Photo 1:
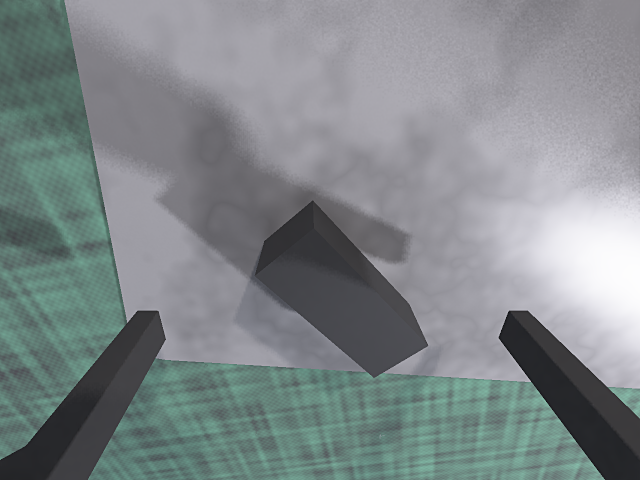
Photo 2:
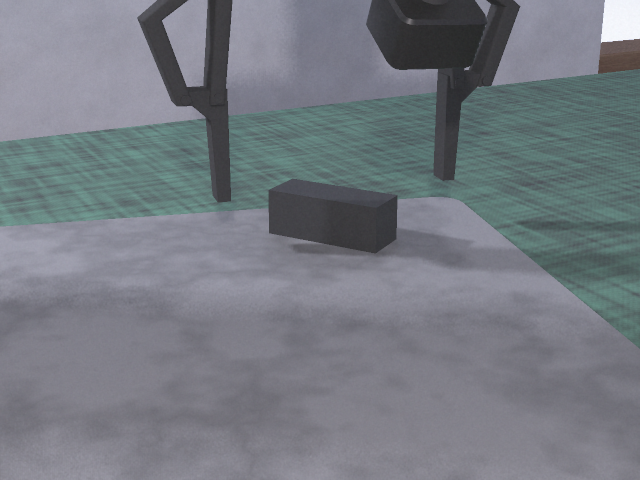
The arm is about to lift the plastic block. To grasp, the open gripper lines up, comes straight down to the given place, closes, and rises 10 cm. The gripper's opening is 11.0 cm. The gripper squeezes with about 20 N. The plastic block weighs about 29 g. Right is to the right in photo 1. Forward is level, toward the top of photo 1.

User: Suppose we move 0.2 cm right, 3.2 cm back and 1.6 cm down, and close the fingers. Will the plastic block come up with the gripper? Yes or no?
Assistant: No
